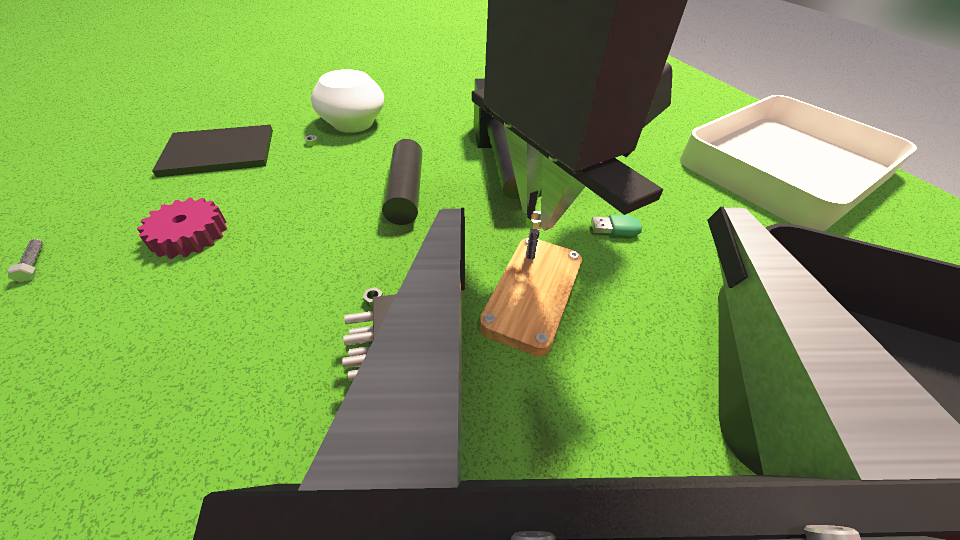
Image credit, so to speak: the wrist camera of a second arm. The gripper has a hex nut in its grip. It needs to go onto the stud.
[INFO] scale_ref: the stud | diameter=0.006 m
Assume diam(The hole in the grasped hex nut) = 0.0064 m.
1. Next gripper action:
It's lined up and straight, so push it straight on.
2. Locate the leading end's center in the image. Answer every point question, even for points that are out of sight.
[535, 223]
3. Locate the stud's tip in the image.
[534, 229]
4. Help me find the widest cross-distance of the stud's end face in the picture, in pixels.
10 px
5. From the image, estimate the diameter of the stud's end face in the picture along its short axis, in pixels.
6 px
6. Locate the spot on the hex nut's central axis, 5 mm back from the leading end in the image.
[536, 216]
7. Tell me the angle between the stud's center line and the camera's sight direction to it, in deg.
49.8°
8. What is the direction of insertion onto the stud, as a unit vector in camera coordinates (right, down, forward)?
[-0.04, 0.70, 0.72]
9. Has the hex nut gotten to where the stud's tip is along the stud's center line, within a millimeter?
No
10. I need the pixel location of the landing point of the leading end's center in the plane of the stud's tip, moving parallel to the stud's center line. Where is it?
[534, 229]
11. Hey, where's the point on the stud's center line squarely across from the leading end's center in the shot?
[536, 223]
